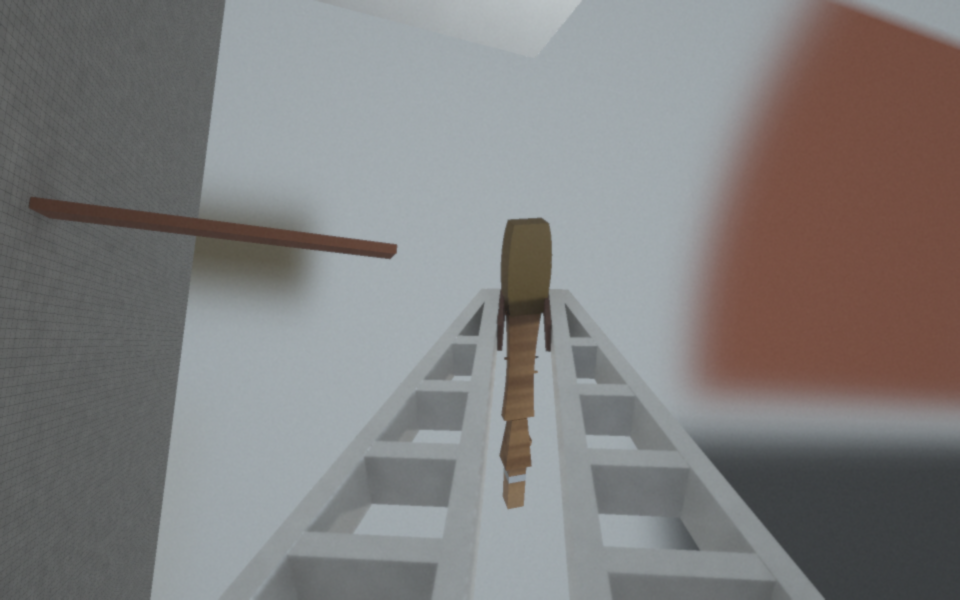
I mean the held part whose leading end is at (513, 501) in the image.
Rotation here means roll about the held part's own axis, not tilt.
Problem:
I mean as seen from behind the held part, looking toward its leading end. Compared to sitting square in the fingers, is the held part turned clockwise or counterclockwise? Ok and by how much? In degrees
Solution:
counterclockwise, 19.1 deg
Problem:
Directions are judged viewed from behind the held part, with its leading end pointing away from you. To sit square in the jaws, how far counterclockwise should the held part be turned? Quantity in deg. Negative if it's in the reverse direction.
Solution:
-19.1
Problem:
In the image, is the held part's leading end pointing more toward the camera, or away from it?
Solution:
away
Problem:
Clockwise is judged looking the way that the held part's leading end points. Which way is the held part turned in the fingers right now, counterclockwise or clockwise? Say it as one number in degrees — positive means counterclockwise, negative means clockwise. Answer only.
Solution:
19.1
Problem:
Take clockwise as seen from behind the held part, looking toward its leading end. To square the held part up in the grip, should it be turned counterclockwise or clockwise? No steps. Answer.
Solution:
clockwise
